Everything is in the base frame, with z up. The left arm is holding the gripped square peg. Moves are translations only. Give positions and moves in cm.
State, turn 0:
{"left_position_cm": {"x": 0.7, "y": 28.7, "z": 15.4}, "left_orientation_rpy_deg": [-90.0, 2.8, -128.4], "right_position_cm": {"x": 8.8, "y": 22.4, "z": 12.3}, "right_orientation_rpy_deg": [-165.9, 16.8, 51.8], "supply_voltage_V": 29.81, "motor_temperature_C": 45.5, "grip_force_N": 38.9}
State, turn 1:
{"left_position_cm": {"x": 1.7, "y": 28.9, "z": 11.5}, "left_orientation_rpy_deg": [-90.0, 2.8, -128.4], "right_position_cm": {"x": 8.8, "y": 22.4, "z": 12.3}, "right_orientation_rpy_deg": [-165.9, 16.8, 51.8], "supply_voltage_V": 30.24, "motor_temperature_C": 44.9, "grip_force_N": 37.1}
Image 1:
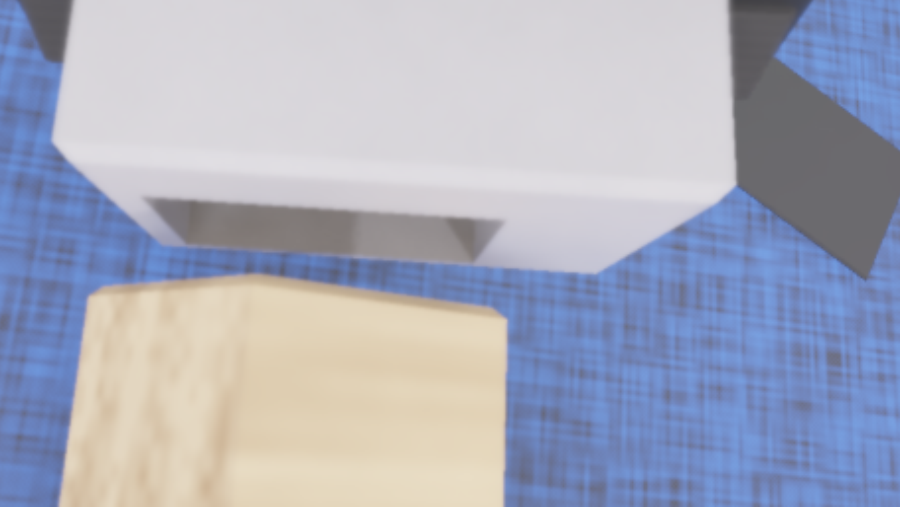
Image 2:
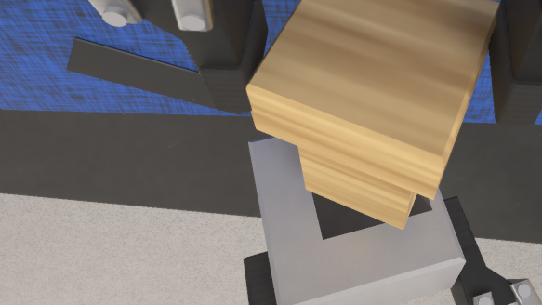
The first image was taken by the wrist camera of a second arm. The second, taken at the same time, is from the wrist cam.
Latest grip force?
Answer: 37.1 N
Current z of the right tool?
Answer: 12.3
